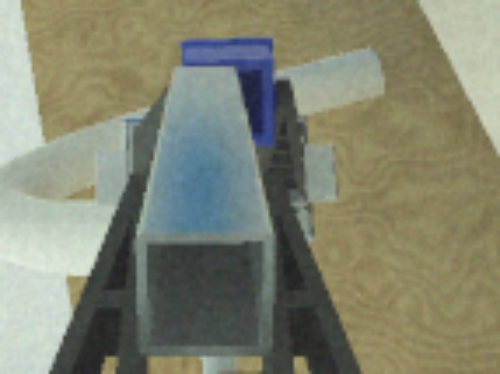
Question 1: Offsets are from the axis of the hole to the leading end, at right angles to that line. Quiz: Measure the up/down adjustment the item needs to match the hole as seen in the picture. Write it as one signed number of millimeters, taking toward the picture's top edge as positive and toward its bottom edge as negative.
-2 mm

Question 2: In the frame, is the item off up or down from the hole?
up

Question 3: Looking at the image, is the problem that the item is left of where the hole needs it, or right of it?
It's left of it.

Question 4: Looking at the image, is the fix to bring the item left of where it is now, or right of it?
The fix is to bring it right.

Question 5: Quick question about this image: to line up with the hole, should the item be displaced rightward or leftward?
It should be displaced rightward.
